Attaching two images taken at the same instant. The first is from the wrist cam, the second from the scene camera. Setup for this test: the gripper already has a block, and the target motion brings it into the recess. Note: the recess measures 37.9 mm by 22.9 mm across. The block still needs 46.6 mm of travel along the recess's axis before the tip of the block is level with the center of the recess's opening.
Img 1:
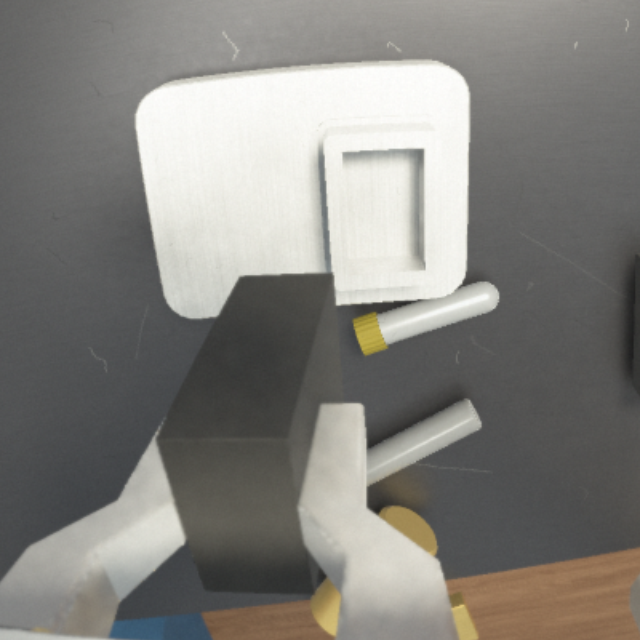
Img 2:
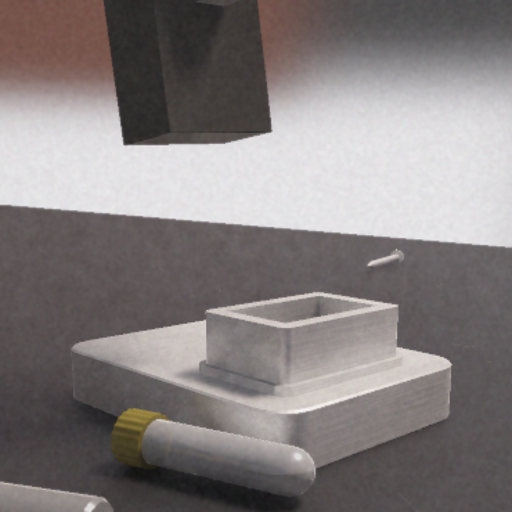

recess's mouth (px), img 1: (385, 212)
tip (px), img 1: (294, 343)
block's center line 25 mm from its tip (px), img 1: (275, 404)
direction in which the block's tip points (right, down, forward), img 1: [0.00, -0.63, 0.77]
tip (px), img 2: (199, 138)
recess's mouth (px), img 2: (304, 308)
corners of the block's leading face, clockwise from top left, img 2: (123, 145), (170, 132), (272, 132), (223, 144)
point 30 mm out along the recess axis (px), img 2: (305, 201)
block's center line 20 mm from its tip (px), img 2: (190, 65)
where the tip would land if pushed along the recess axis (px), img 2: (201, 302)
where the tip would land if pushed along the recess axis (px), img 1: (298, 270)
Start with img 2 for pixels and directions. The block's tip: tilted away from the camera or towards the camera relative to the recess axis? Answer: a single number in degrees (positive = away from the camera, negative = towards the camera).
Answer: -5
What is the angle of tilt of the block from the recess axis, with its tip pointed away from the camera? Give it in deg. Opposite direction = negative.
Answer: -5
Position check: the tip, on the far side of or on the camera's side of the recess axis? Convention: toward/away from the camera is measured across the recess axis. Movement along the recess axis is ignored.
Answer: far side
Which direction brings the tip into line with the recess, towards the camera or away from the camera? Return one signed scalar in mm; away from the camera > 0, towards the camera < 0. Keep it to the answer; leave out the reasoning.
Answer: -8.5
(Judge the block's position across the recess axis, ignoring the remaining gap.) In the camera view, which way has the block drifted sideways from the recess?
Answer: To the left
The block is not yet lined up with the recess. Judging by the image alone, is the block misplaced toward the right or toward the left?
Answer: Toward the left
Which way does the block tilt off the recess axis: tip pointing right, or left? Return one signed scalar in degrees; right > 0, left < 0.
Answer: 7
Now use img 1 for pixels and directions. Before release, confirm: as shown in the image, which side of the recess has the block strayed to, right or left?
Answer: Left
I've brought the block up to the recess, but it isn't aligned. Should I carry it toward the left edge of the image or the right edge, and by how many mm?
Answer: The right edge, 26.8 mm
